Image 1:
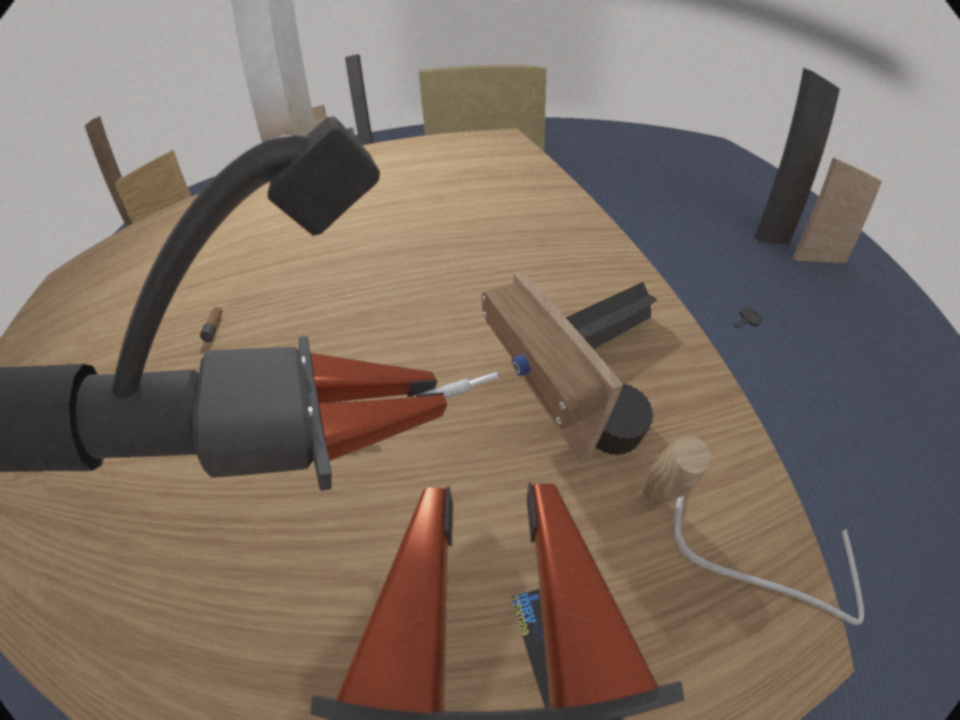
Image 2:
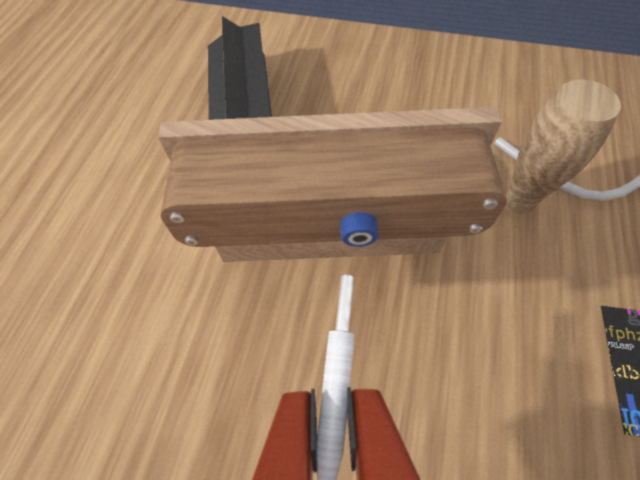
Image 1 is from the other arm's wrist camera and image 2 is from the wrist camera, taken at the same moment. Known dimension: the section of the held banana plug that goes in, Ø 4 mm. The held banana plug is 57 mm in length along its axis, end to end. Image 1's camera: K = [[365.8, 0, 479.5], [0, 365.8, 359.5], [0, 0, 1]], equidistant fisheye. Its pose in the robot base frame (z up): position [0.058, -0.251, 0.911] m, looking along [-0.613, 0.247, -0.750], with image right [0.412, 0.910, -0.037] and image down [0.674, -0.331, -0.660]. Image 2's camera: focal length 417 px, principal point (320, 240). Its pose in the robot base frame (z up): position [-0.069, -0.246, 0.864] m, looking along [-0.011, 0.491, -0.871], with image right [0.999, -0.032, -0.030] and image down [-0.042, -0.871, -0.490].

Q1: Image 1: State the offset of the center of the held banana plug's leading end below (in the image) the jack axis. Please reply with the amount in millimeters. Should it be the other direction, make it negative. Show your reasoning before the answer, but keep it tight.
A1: Tip at (498, 374), jack at (516, 367)
Gap along the axis ≈ 9.3 mm
Pushed straight in, it lands at (512, 369)
Its miss has a component of 0.6 px toward the bottom of the picture
Scale that way ≈ 1.73 px/mm
Offset = 0.6 / 1.73 = 0.3 mm
So: 0.3
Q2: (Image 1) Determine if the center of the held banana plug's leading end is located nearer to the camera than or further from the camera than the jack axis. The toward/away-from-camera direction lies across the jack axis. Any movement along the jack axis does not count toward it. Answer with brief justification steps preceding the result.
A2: Image 1: tip at (498, 374), jack at (516, 367)
Image 2: tip at (347, 275), jack at (360, 238)
Let g be the gap along the axis, d the offset away from image 1's camera, and s the offset downward in image 1
s ≈ 0.4 mm
In image 1 it looks 11.3 mm out along the axis: 0.94 g + 0.33 d = 11.3
In image 2 it looks -4.8 mm across the axis (right is positive): -0.66 d + 0.75 s = -4.8
Solving: g = 9.3 mm, d = 7.7 mm
So: Further
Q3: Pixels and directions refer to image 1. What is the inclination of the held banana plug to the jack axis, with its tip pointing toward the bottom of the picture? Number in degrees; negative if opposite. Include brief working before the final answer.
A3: Tip at (498, 374)
30 mm back along its center line: (449, 391)
If it were straight, that would be at (450, 393)
The difference has a component of 2.2 px toward the top of the picture
At about 1.75 px/mm, that's 2.2 / 1.75 = 1.3 mm
Its tail end leans asin(1.3 / 30) = 2° that way, so its tip points toward the bottom of the picture
So: 2
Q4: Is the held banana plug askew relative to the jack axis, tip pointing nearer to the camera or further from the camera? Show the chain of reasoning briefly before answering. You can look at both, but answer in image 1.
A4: If it were straight, the held banana plug would be seen about 74° from end-on
It's seen about 86° from end-on
Its tail end leans 86 - 74 = 12° further from the camera, so its tip points nearer to the camera
So: Nearer
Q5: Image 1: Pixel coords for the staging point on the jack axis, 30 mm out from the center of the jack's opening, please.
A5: (467, 385)
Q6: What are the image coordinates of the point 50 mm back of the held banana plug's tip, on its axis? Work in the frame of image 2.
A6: (329, 453)
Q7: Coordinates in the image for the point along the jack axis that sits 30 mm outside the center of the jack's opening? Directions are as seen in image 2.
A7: (368, 334)
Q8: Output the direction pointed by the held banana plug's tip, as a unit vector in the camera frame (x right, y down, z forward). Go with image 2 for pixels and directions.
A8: [0.12, -0.93, 0.35]
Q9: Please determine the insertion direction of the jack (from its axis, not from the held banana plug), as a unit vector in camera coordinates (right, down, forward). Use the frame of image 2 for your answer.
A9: [-0.03, -0.87, 0.49]
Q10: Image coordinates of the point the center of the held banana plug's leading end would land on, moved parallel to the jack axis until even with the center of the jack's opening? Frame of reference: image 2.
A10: (346, 249)
